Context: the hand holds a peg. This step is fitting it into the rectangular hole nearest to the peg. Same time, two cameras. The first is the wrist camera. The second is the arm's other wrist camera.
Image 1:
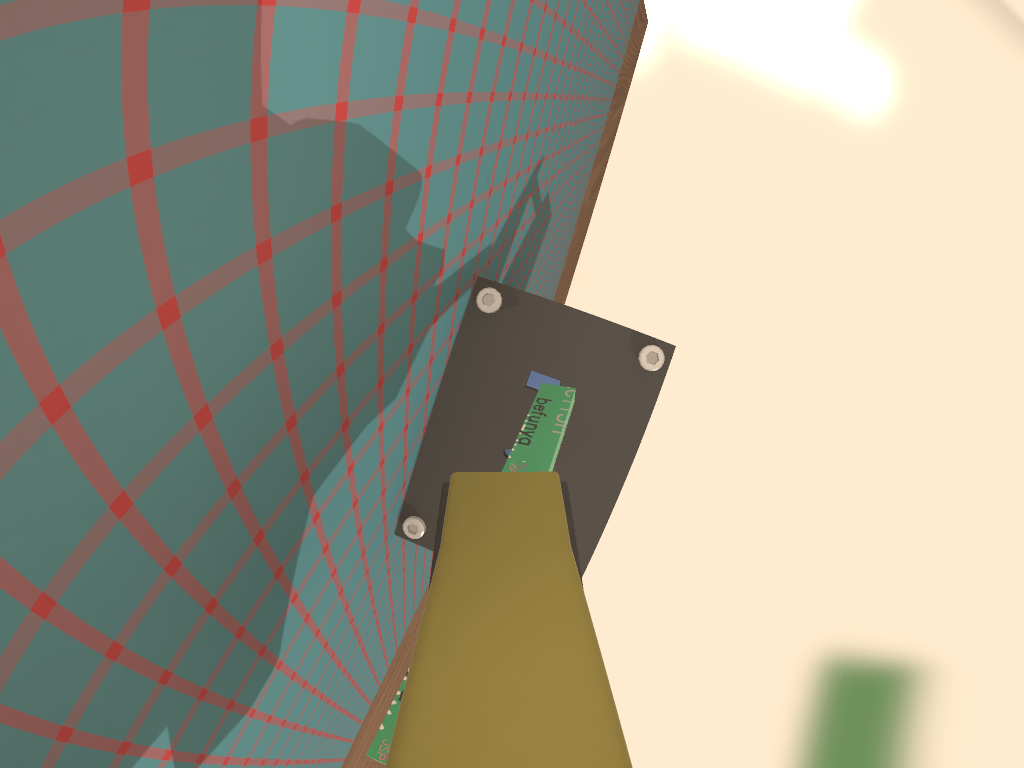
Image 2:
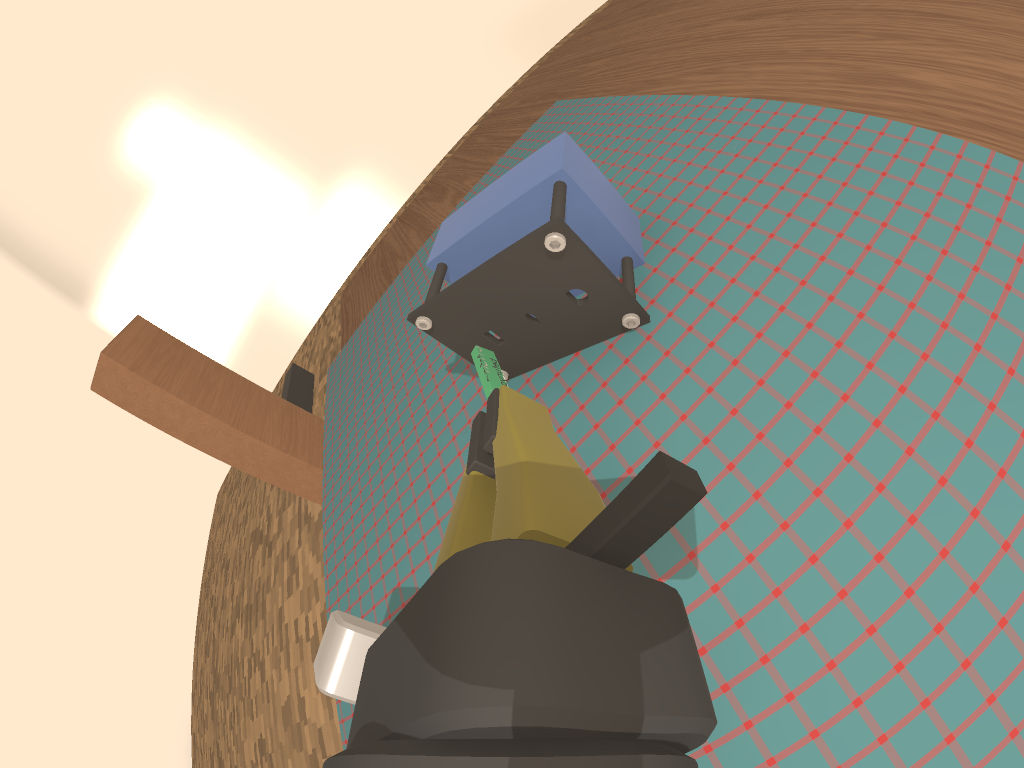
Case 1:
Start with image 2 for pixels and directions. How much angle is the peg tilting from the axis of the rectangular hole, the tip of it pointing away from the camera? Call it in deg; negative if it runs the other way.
24
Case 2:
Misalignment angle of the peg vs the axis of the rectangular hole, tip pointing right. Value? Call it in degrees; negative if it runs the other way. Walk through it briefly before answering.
Tip at (482, 352)
20 mm back along its center line: (493, 382)
If it were straight, that would be at (473, 395)
The difference has a component of 17.1 px right
At about 2.71 px/mm, that's 17.1 / 2.71 = 6.3 mm
Its tail end leans asin(6.3 / 20) = 18° that way, so its tip points left
=> -18
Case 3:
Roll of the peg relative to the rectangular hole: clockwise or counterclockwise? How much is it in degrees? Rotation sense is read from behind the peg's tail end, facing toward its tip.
counterclockwise, 13°
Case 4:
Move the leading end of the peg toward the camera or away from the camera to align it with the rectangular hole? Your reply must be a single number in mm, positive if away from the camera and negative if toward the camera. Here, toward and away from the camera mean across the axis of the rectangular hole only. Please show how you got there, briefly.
Tip at (482, 352), rectangular hole at (494, 338)
Gap along the axis ≈ 10.3 mm
Pushed straight in, it lands at (486, 332)
Its miss has a component of 4.2 px toward the camera
Scale that way ≈ 1.47 px/mm
Offset = 4.2 / 1.47 = 2.9 mm
=> 2.9
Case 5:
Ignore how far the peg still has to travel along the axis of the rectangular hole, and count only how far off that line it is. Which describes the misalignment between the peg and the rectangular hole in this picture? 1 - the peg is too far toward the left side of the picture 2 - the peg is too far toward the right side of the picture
1
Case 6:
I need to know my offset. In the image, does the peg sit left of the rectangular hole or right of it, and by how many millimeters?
Left of it, 3.6 mm
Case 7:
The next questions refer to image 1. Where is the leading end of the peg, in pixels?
(558, 392)
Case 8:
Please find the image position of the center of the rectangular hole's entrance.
(542, 383)
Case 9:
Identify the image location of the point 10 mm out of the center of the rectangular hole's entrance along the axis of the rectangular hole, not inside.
(540, 385)
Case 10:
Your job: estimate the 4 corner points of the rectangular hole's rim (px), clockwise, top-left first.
(530, 370), (560, 381), (555, 397), (524, 386)
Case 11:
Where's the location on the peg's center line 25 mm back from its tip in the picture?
(532, 459)
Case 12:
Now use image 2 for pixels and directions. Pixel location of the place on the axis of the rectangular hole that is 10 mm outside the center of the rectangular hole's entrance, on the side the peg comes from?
(490, 357)
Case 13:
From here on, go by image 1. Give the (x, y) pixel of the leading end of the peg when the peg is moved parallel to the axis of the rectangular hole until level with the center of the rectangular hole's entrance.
(558, 389)
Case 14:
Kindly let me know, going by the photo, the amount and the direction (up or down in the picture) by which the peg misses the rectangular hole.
Down, 1.6 mm
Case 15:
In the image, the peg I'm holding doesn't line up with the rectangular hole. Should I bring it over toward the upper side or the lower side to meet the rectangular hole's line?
upper
